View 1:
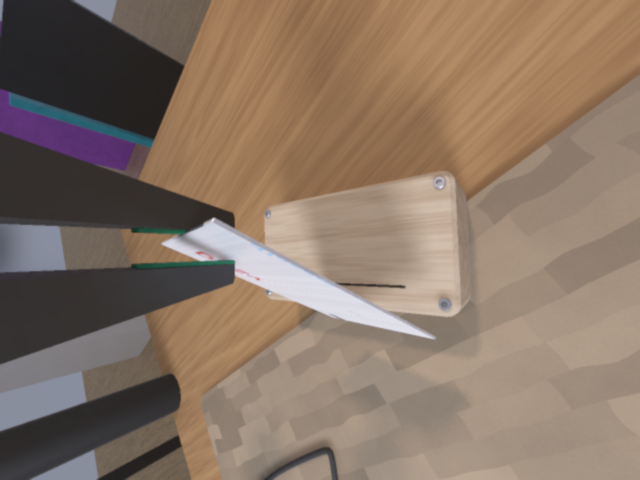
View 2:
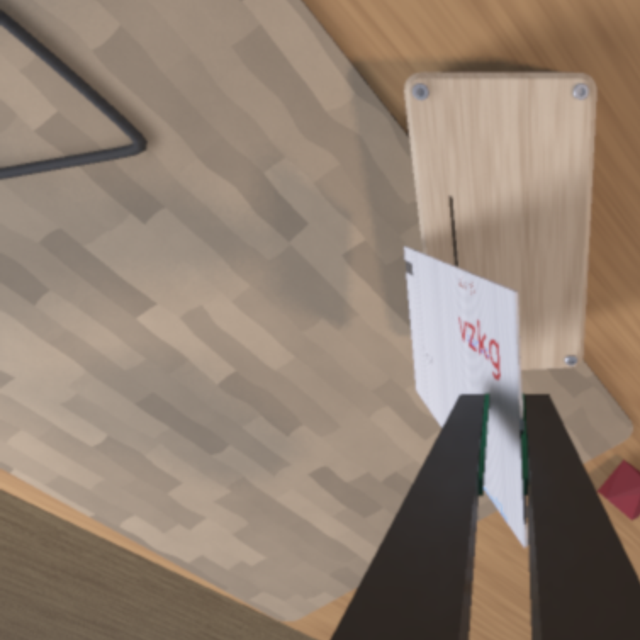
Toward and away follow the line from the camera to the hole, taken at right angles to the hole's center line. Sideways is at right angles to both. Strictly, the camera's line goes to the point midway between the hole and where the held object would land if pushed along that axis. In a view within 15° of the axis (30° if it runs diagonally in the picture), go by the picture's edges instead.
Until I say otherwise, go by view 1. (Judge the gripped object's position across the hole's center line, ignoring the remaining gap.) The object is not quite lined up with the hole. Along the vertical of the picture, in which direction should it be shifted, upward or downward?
Upward
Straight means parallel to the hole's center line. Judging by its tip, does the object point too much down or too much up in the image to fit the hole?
down
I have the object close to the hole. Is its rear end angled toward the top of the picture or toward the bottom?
Top
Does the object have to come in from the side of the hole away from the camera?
No
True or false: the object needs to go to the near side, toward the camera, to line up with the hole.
False
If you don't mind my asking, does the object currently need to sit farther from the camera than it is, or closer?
farther
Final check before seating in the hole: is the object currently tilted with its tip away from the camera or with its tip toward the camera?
It is tilted with its tip 4° toward the camera.
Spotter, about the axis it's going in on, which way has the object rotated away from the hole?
Clockwise
